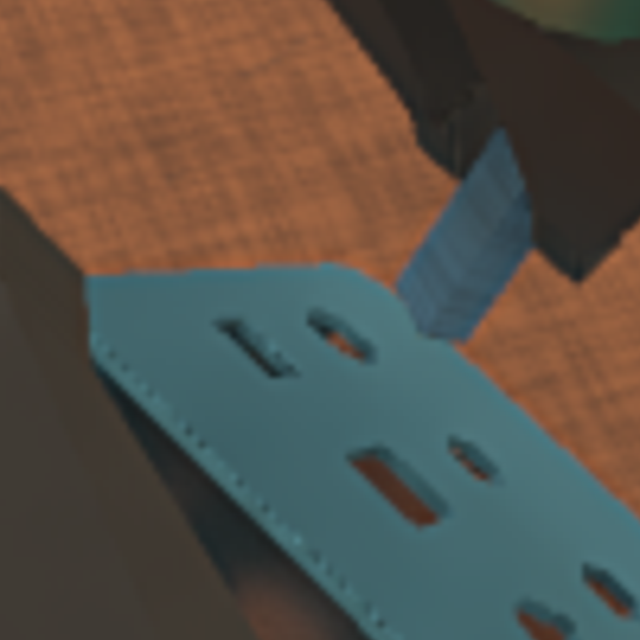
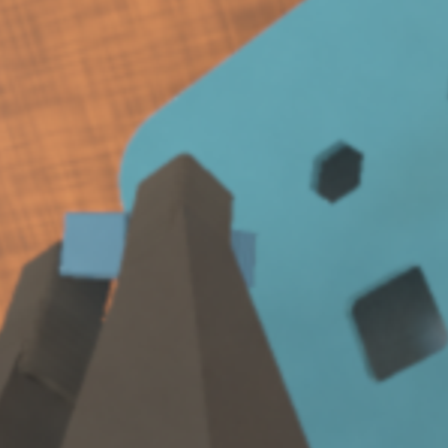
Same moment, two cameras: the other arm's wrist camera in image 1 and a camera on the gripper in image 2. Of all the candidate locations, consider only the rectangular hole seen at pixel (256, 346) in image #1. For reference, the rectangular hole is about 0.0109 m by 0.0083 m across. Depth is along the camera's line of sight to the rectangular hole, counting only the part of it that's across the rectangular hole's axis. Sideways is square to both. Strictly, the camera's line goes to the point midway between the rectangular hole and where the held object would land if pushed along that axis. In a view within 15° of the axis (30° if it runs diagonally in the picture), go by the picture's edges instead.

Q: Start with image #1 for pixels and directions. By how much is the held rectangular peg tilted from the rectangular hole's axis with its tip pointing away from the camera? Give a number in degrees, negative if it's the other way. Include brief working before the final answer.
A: If it were straight, the held rectangular peg would be seen about 74° from end-on
It's seen about 63° from end-on
Its rear end leans 74 - 63 = 11° closer to the camera, so its tip points farther from the camera
Answer: 11

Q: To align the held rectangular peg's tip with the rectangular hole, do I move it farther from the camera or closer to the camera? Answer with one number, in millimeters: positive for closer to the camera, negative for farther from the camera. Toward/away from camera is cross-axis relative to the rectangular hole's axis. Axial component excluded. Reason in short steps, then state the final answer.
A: Image #1: tip at (427, 316), rectangular hole at (256, 346)
Image #2: tip at (226, 259), rectangular hole at (249, 401)
Let g be the gap along the axis, d the offset away from image #1's camera, and s the offset to the right in image #1
s ≈ 15.8 mm
In image #1 it looks 16.8 mm out along the axis: 0.94 g + 0.35 d - 0.01 s = 16.8
In image #2 it looks -18.7 mm across the axis (down is positive): -0.65 d - 0.76 s = -18.7
Solving: g = 14.2 mm, d = 10.3 mm
Answer: 10.3

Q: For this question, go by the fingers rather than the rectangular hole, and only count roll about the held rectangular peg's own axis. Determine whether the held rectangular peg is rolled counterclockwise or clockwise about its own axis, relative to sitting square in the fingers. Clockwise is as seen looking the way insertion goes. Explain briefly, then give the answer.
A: Across its tip, its midline runs from (408, 312) to (446, 320)
Square in the fingers, that would run from (415, 321) to (439, 312)
So it's rolled about 29° clockwise
Answer: clockwise

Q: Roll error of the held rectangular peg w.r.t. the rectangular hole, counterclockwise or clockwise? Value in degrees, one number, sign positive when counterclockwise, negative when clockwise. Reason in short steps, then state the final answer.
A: Across its tip, its midline runs from (408, 312) to (446, 320)
Matched to the rectangular hole, that would run from (415, 321) to (439, 312)
So it's rolled about 29° clockwise
Answer: -29

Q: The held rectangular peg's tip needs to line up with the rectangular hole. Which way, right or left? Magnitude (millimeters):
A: 15.8 mm left
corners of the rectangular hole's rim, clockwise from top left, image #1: (213, 320), (243, 317), (299, 371), (270, 375)
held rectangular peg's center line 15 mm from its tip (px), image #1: (485, 231)
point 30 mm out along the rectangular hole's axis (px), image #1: (387, 165)
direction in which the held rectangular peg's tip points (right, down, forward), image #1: [-0.39, 0.73, 0.56]
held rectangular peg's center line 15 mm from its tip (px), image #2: (162, 252)
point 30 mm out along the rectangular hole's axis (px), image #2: (108, 376)
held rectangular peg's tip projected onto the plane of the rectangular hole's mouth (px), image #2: (283, 280)
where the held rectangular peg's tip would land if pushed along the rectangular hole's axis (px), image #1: (366, 396)

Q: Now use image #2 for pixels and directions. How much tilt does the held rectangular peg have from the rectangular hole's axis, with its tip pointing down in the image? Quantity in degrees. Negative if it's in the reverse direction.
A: -8

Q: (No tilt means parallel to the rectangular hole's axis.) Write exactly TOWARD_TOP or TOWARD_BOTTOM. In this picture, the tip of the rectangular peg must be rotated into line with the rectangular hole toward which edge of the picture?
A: TOWARD_BOTTOM
